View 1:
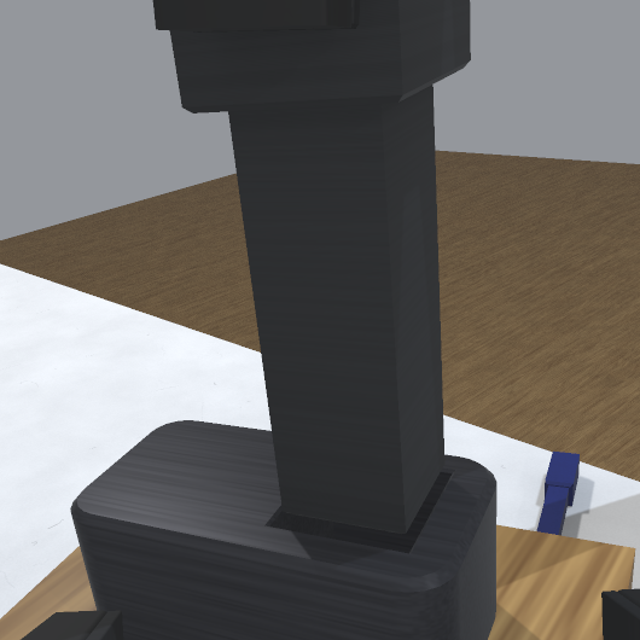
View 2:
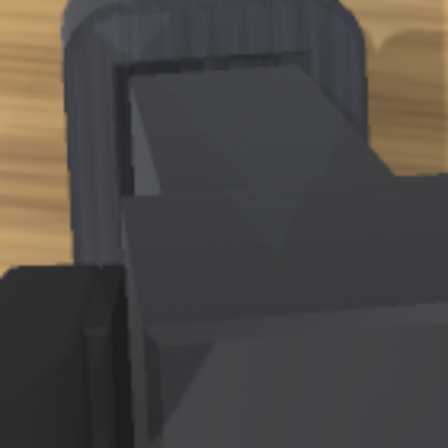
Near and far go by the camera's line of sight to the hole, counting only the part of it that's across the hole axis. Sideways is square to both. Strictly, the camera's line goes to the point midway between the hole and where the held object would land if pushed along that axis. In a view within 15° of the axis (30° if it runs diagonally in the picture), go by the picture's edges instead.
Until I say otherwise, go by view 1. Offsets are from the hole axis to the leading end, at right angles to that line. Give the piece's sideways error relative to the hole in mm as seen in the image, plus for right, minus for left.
+0.7 mm
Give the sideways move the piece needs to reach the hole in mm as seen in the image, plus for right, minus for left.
-0.7 mm
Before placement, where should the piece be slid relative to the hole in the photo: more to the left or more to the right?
It should be slid more to the left.
